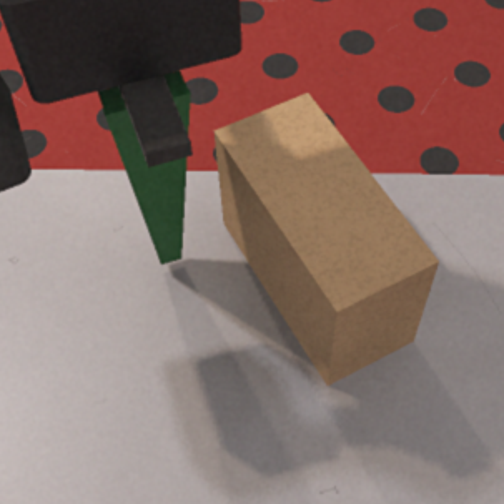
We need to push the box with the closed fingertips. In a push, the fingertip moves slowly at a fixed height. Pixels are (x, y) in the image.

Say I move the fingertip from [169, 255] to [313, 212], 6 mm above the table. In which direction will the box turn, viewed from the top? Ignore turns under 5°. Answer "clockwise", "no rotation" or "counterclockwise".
clockwise
